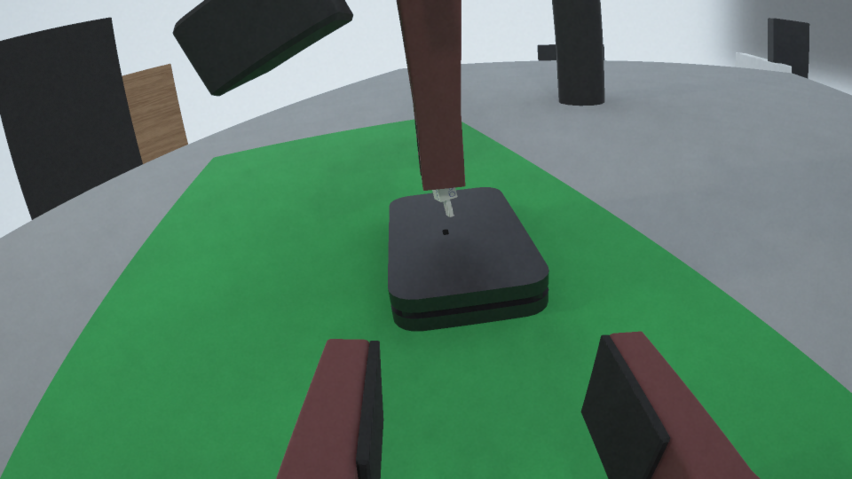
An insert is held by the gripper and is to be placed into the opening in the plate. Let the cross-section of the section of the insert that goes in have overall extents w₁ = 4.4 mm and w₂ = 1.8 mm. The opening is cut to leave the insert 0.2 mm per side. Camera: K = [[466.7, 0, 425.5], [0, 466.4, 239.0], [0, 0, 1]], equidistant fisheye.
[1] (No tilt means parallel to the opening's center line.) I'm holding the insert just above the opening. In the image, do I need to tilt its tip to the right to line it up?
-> No
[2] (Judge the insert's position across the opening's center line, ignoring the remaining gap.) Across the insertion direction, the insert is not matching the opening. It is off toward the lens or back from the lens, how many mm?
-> Back from the lens, 1.7 mm.
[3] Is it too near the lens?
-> No
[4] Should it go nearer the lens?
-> Yes
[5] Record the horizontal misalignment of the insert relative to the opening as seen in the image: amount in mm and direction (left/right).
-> 2.2 mm right
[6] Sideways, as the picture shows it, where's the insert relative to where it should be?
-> Too far right
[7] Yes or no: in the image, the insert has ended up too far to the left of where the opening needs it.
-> No
